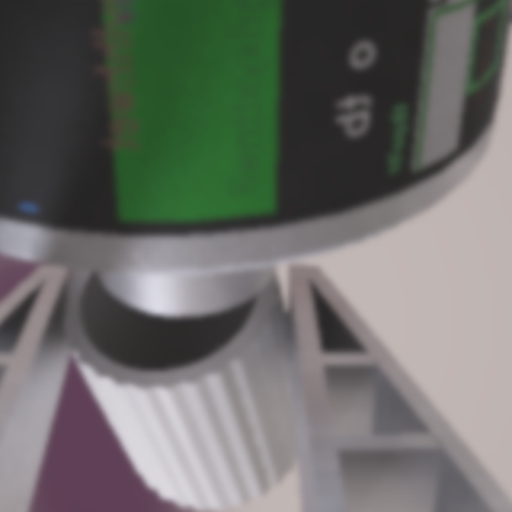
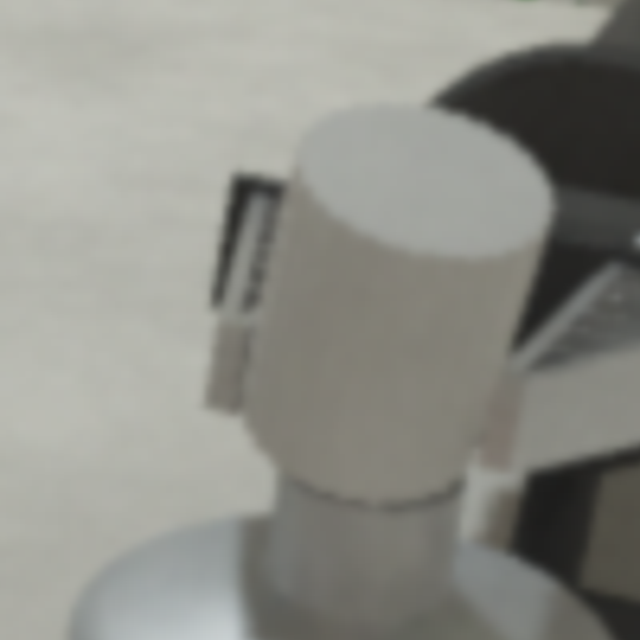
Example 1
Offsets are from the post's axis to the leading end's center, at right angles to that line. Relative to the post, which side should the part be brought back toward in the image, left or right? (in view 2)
Right
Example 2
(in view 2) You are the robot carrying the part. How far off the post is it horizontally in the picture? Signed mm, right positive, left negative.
-2.2 mm
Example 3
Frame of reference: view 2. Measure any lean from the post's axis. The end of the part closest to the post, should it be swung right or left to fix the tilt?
It should be swung right.
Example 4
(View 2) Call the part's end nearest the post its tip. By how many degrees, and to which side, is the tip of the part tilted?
7° to the left
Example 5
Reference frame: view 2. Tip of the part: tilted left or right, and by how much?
Left by 7°
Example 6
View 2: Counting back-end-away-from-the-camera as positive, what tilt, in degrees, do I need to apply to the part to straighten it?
16 degrees
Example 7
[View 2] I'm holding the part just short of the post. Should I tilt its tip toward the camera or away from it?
Toward the camera.
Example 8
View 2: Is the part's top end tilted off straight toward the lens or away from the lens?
Toward the lens, 16 degrees.
